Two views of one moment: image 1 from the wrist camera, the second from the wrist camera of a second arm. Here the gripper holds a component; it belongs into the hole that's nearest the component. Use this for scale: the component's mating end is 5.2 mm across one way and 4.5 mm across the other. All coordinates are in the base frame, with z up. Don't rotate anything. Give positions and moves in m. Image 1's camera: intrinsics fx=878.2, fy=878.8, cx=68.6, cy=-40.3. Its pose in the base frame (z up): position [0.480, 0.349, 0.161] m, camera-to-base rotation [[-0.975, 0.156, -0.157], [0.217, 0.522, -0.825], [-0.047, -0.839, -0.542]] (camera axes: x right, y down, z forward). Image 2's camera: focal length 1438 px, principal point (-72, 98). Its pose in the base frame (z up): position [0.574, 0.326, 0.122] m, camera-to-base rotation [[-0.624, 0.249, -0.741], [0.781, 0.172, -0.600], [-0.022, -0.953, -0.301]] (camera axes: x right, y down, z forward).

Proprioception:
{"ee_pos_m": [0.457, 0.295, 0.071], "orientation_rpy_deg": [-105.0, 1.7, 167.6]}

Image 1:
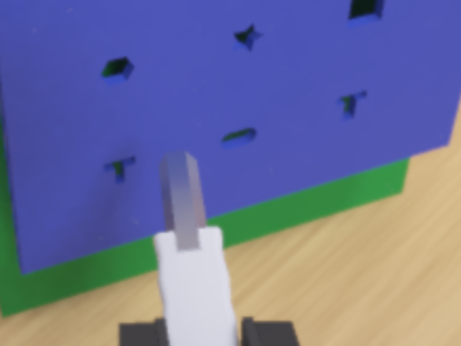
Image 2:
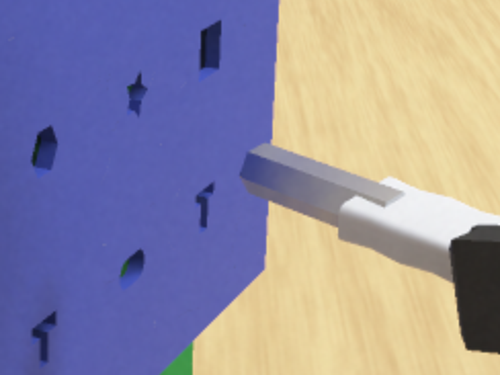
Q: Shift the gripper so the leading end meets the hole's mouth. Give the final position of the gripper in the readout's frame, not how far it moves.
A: [0.459, 0.272, 0.068]

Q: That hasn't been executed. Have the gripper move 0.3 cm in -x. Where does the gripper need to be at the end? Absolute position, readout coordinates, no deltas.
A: [0.454, 0.295, 0.071]

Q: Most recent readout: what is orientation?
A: [-105.0, 1.7, 167.6]
